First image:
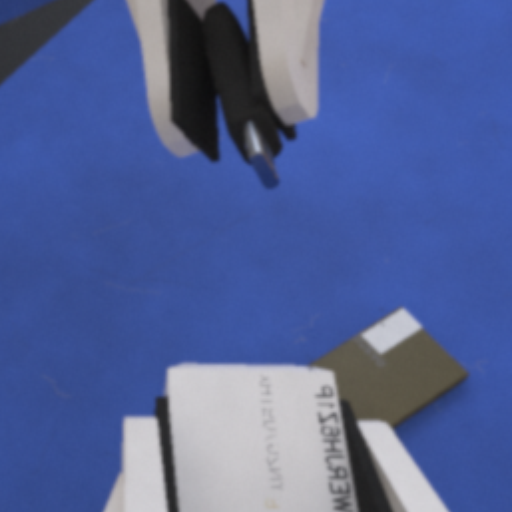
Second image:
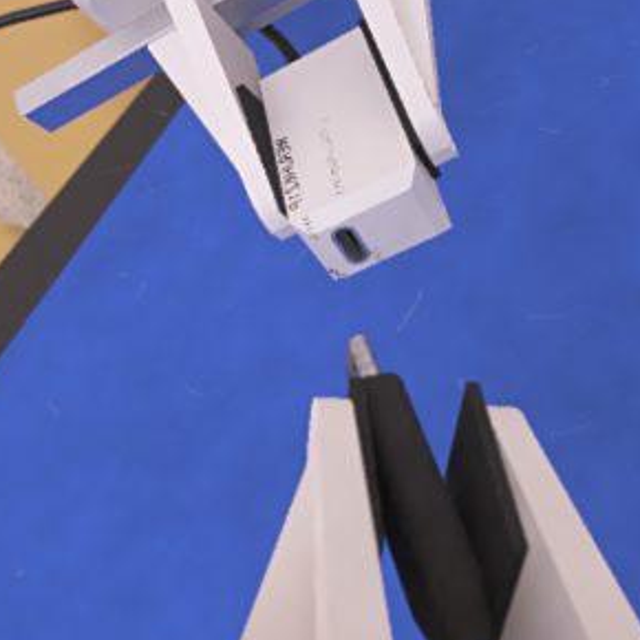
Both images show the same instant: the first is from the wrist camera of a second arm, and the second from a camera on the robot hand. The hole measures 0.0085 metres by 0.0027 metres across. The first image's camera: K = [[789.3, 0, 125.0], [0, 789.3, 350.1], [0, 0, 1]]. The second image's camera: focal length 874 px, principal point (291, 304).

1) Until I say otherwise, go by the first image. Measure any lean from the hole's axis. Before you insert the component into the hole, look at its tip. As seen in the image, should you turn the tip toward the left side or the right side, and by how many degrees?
The left side, 5.6 degrees
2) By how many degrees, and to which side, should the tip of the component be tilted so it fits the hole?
5.6° to the left
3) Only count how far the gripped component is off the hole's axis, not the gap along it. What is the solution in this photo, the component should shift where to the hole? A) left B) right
A
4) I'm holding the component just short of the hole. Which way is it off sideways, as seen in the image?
Right.
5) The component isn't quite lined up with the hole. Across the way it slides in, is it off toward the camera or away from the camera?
toward
